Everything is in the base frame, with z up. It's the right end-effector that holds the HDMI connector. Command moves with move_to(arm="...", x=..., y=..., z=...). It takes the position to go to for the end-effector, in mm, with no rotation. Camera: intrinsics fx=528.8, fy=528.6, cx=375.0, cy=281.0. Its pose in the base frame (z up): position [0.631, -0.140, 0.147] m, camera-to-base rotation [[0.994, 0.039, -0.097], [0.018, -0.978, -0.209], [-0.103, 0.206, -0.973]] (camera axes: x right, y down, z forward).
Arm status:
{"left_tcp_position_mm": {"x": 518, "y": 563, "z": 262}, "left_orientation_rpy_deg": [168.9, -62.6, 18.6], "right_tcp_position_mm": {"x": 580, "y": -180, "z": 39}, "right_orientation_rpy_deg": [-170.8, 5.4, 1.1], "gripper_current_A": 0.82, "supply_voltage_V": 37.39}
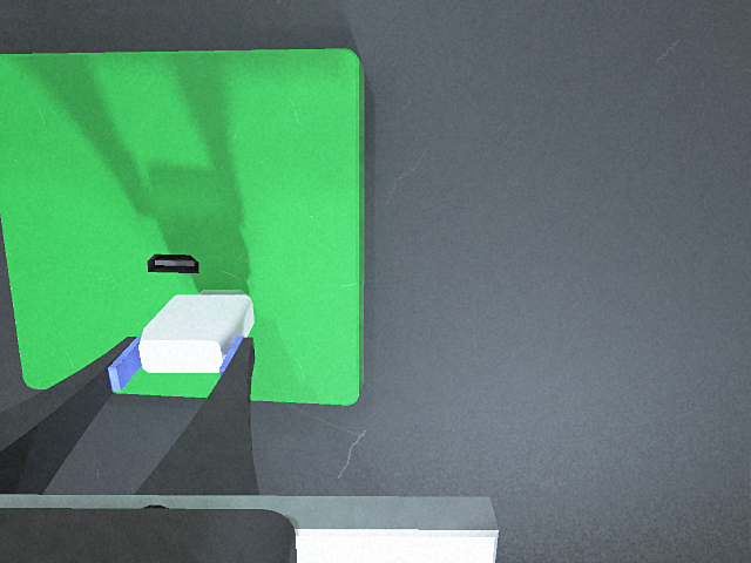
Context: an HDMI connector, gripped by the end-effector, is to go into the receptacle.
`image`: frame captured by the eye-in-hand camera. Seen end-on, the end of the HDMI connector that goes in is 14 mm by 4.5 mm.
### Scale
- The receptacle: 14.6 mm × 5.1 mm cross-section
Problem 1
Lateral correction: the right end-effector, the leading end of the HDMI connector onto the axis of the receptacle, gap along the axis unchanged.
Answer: move_to(arm="right", x=565, y=-172, z=39)

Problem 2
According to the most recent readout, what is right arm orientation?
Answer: [-170.8, 5.4, 1.1]

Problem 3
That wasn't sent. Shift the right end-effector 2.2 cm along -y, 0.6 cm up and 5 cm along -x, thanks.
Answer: move_to(arm="right", x=530, y=-202, z=45)
